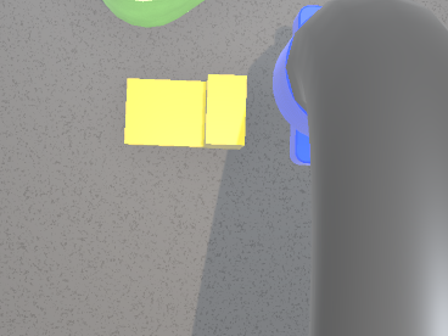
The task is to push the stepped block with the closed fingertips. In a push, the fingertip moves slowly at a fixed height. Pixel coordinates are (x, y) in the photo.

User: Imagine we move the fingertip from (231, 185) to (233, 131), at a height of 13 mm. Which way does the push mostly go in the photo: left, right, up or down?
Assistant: up

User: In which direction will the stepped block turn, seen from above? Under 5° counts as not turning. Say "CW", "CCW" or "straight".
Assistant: CCW
